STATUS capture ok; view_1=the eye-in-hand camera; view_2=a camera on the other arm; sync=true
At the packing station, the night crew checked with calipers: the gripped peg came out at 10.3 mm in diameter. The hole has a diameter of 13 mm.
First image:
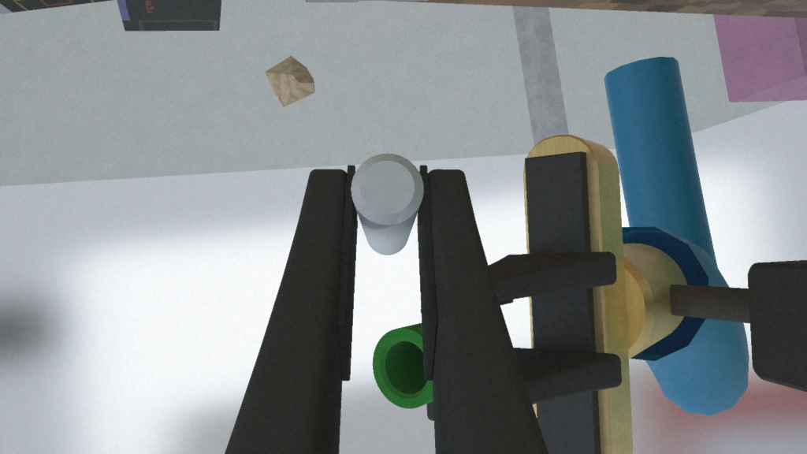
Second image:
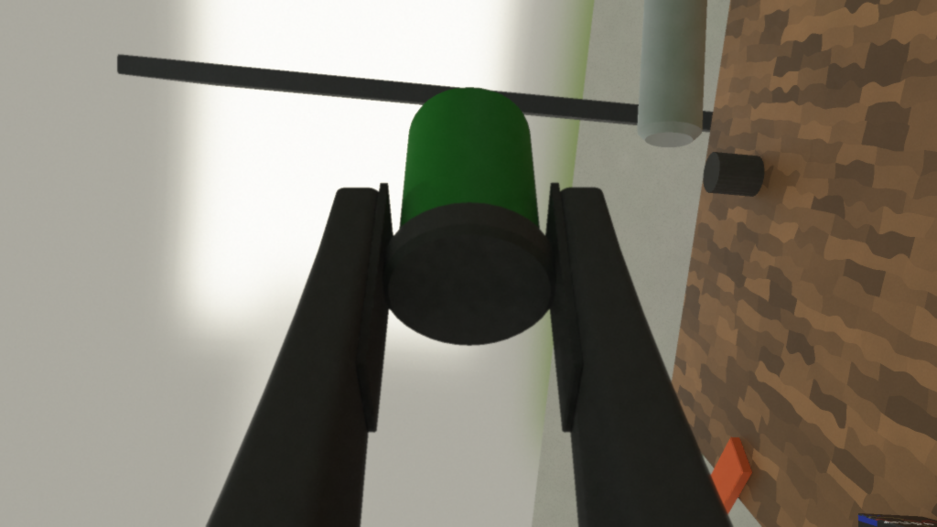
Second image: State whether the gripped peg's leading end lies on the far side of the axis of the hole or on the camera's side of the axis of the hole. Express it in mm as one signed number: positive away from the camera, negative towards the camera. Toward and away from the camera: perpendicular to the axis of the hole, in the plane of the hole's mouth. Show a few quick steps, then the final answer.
The second image: leading end at (668, 140), hole at (469, 140)
The first image: leading end at (387, 234), hole at (404, 368)
Let g be the gap along the axis, d the offset away from the second image's camera, and s the offset to the right in the second image
s ≈ 31.4 mm
In the second image it looks 0.1 mm out along the axis: 0.58 g - 0.79 d + 0.18 s = 0.1
In the first image it looks -5.7 mm out along the axis: 0.6 g + 0.68 d - 0.42 s = -5.7
Solving: g = 2.5 mm, d = 8.8 mm
Answer: 8.8

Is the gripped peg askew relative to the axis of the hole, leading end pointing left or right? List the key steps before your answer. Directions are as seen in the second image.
Leading end at (668, 140)
20 mm back along its center line: (674, 25)
If it were straight, that would be at (648, 75)
The difference has a component of 25.6 px right
At about 5.91 px/mm, that's 25.6 / 5.91 = 4.3 mm
Its rear end leans asin(4.3 / 20) = 12° that way, so its leading end points left
Answer: left

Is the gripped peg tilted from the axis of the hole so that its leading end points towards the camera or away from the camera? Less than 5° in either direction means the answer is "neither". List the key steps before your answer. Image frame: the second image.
Leading end at (668, 140)
20 mm back along its center line: (674, 25)
If it were straight, that would be at (648, 75)
The difference has a component of 56.8 px towards the camera
At about 5.08 px/mm, that's 56.8 / 5.08 = 11.2 mm
Its rear end leans asin(11.2 / 20) = 34° that way, so its leading end points away from the camera
Answer: away
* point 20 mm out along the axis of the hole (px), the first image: (351, 385)
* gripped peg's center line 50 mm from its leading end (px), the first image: (387, 204)
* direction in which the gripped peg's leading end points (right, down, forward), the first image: [-0.03, 0.11, 0.99]
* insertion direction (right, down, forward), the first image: [0.57, -0.01, 0.82]
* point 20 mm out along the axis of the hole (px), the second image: (469, 74)
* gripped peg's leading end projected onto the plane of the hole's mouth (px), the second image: (671, 148)
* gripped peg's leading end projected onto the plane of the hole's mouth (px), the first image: (393, 234)
